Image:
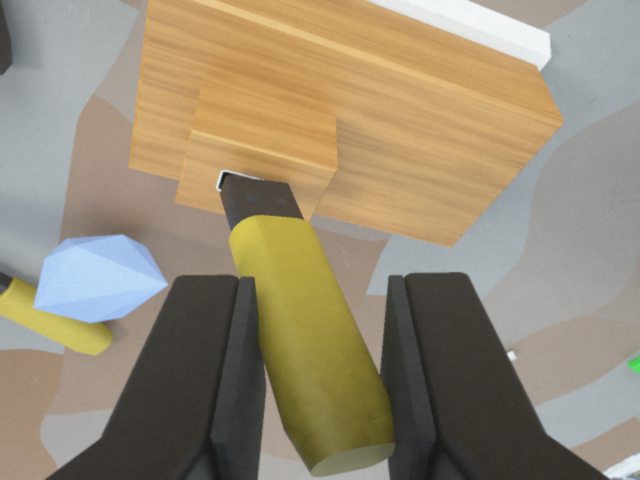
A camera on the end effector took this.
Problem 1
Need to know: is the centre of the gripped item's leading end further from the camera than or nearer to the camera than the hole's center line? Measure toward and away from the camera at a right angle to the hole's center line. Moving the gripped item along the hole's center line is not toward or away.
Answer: Nearer
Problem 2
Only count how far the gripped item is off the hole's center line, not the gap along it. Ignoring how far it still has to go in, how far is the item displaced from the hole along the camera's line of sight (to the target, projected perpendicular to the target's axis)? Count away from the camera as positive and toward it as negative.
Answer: -2 mm
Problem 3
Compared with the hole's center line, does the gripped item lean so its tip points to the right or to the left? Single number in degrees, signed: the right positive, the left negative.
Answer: -17
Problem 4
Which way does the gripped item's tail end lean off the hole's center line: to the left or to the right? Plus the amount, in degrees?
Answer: Right, 17°
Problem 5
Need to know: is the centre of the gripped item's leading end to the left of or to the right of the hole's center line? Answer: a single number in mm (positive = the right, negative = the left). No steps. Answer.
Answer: 0
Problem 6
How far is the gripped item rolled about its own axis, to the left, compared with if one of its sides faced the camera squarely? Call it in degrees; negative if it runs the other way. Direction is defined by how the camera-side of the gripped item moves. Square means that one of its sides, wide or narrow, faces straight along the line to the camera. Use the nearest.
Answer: -34
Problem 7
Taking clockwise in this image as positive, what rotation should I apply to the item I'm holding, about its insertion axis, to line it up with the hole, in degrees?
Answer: -4°
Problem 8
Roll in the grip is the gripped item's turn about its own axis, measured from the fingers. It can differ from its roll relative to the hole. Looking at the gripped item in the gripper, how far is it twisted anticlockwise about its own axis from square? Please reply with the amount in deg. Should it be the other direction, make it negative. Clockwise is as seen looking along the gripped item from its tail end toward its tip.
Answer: -25
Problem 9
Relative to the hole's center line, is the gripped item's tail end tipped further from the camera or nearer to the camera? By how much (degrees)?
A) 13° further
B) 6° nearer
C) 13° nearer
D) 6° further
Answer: B
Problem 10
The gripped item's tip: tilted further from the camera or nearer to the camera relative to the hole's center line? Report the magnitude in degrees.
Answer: Further, 6°
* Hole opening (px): [253, 188]
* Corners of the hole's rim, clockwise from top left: [223, 170], [289, 187], [281, 204], [217, 188]
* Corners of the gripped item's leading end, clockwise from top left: [225, 174], [288, 182], [280, 200], [218, 194]
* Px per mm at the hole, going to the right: 5.5
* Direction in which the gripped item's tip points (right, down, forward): [-0.32, -0.70, 0.64]
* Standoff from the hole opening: 2 mm
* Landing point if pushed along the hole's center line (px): [255, 180]
